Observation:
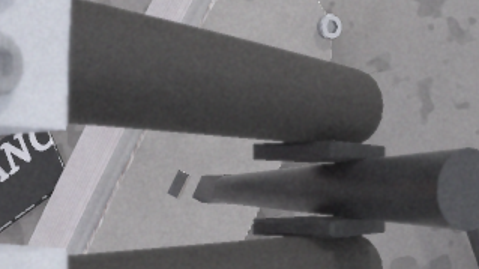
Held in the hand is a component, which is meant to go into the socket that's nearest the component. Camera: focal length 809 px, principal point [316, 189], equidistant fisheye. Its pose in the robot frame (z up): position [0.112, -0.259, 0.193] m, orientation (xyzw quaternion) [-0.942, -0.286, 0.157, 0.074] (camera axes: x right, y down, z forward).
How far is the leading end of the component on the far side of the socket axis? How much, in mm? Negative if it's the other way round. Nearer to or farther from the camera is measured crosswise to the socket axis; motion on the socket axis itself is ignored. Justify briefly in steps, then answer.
Tip at [201, 189], socket at [179, 184]
Gap along the axis ≈ 10.0 mm
Pushed straight in, it lands at [184, 182]
Its miss has a component of 4.4 px to the far side
Scale that way ≈ 4.14 px/mm
Offset = 4.4 / 4.14 = 1.1 mm
Final answer: 1.1
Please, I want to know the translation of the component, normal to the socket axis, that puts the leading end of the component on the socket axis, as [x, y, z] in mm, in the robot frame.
[-0.5, -1.0, 0.7]
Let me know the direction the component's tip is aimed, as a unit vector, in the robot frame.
[-0.69, -0.24, -0.68]
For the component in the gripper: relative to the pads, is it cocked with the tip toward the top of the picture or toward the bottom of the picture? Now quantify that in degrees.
0°
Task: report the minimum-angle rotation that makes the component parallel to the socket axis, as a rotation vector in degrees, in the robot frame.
[4, 4, -6]
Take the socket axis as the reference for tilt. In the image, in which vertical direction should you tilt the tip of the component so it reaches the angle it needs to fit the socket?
Up
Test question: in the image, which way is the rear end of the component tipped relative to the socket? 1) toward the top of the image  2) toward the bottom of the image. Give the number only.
1
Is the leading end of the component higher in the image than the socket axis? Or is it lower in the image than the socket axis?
higher
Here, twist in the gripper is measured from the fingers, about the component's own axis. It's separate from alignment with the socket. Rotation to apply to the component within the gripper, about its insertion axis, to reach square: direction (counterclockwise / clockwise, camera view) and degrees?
counterclockwise, 26°
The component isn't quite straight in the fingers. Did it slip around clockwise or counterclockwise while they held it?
It slipped around clockwise, 26 degrees.
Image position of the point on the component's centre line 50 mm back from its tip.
[325, 189]
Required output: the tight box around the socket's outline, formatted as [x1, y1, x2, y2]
[167, 169, 191, 199]
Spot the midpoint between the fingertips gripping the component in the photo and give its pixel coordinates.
[347, 189]
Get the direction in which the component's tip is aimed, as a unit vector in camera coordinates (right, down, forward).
[-0.51, 0.00, 0.86]
